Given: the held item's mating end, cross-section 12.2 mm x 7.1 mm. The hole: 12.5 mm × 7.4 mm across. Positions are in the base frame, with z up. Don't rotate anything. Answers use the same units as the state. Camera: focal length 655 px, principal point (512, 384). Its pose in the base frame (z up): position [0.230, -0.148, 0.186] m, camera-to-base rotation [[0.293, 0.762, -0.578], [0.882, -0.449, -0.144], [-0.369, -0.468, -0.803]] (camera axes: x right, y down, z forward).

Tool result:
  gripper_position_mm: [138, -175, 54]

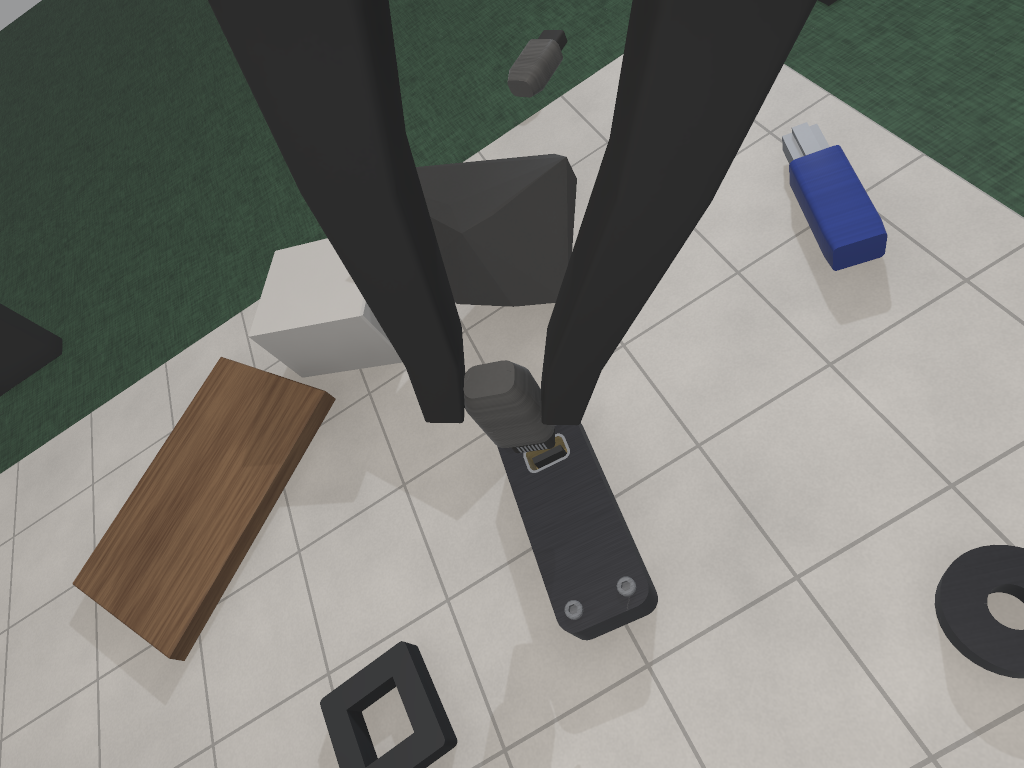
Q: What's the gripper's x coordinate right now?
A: 138
